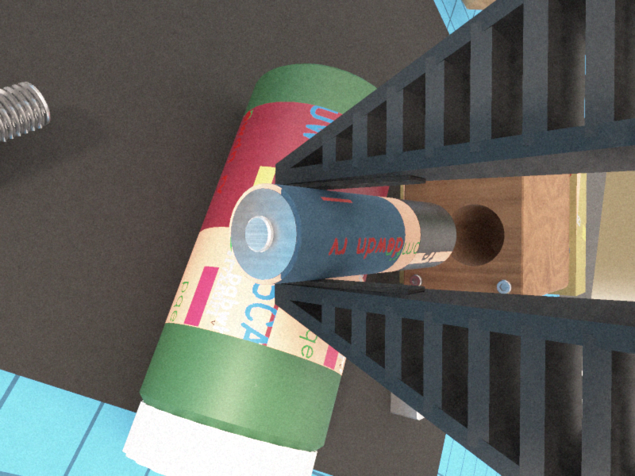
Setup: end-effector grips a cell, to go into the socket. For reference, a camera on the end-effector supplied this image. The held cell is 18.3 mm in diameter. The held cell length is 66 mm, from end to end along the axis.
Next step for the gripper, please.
It's lined up and straight, so guide it straight in.
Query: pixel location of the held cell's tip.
(425, 234)
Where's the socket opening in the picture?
(473, 235)
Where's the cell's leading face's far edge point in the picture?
(397, 234)
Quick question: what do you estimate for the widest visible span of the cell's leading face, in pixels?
65
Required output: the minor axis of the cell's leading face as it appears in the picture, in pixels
59
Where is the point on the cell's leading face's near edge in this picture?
(456, 235)
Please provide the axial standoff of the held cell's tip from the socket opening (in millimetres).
35
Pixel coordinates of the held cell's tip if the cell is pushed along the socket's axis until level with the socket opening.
(472, 235)
